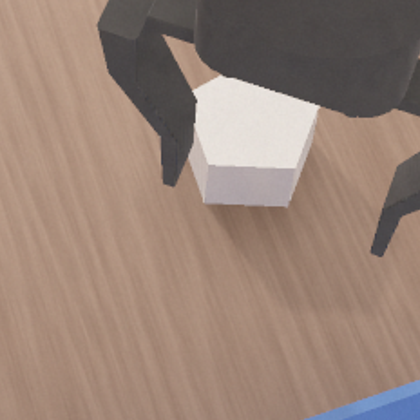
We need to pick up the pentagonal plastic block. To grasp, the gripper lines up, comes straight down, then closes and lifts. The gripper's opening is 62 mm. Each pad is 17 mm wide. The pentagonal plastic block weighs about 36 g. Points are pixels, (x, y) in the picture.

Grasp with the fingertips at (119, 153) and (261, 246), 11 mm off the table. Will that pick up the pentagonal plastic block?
No.
